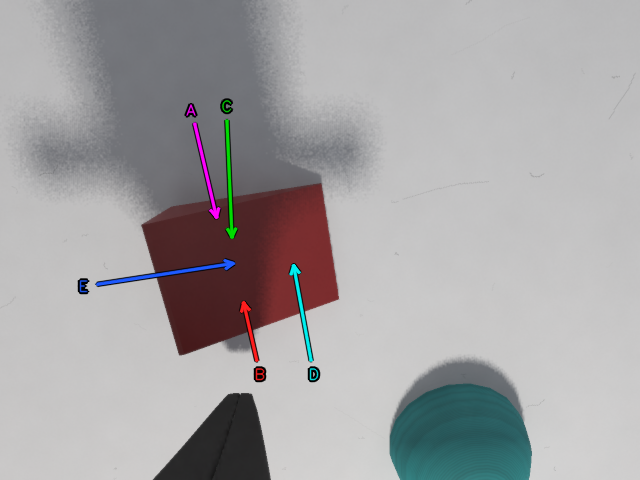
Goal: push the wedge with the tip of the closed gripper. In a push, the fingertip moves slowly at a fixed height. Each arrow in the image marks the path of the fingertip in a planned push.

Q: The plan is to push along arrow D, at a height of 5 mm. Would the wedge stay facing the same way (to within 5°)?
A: No
